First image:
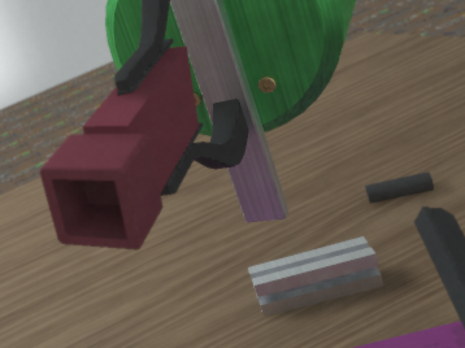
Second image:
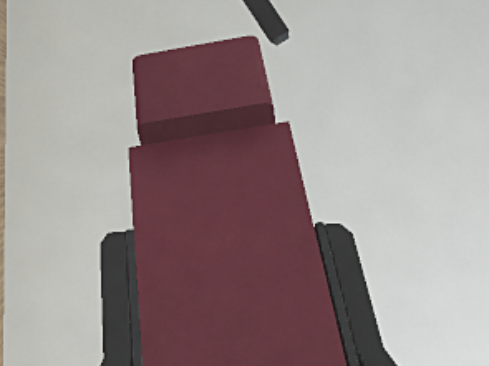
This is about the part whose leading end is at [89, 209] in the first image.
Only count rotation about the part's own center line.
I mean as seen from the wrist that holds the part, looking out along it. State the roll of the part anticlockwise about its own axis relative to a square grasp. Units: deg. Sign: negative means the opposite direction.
10
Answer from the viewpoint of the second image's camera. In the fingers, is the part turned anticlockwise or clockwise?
Anticlockwise
